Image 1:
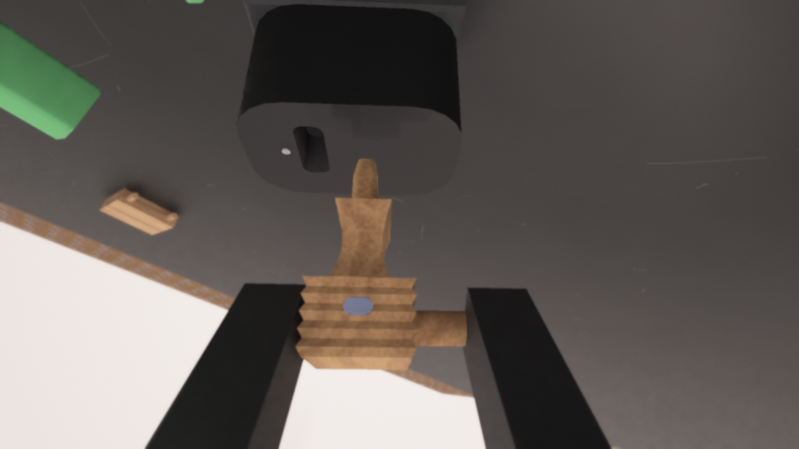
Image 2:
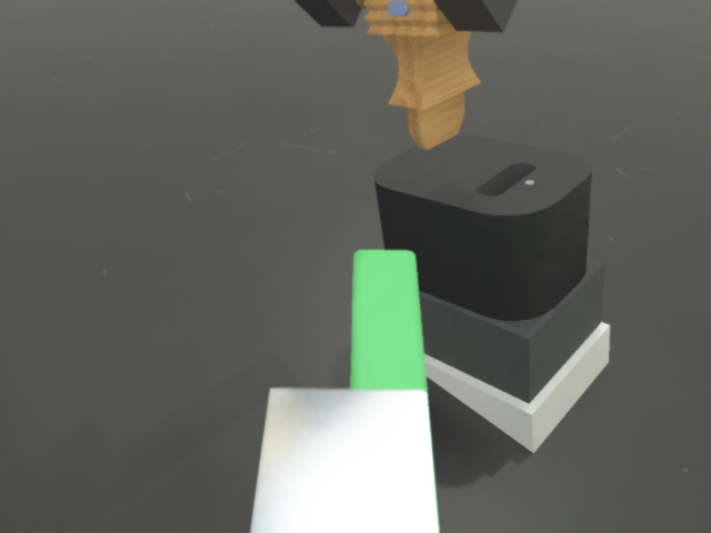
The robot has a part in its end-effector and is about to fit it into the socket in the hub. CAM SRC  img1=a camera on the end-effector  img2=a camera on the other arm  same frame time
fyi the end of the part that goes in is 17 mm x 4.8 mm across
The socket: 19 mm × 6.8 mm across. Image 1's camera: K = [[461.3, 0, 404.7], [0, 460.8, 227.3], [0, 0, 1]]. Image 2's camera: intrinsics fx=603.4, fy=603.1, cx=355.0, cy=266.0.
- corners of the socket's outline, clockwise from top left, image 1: (291, 125), (322, 126), (331, 172), (304, 172)
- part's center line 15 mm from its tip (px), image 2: (434, 76)
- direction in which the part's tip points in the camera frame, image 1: [0.01, -0.92, 0.39]
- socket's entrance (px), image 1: (312, 151)
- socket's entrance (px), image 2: (506, 178)
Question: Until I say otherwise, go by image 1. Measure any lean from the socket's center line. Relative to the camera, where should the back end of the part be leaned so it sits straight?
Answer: Toward the camera
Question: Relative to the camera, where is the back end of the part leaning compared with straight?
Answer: Away from the camera
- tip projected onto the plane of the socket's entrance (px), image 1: (369, 134)
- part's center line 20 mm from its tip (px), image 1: (363, 262)
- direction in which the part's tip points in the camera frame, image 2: [0.13, 0.85, 0.51]
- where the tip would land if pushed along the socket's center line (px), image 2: (441, 180)
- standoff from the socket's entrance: 10.5 mm
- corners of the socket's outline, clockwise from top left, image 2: (471, 192), (515, 161), (540, 166), (496, 197)
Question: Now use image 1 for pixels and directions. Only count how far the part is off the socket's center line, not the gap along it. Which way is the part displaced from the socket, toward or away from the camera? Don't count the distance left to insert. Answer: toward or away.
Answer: toward
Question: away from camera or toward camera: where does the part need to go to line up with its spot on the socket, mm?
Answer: away from camera, 9.1 mm
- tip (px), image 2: (438, 140)
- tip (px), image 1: (367, 174)
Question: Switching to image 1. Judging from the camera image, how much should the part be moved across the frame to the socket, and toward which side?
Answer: 12.6 mm toward the left
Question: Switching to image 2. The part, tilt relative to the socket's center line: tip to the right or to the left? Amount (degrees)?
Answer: 1° left
